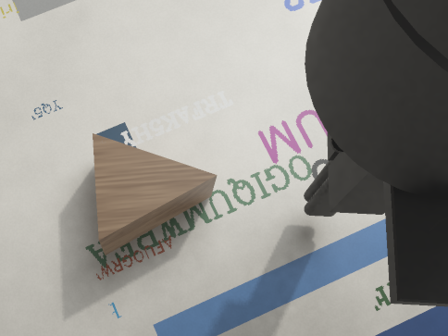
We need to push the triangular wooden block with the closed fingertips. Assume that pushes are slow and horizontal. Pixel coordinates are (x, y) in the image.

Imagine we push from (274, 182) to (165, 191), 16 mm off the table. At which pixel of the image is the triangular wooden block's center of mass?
(137, 192)

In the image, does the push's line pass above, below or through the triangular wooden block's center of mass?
Through it

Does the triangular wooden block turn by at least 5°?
No
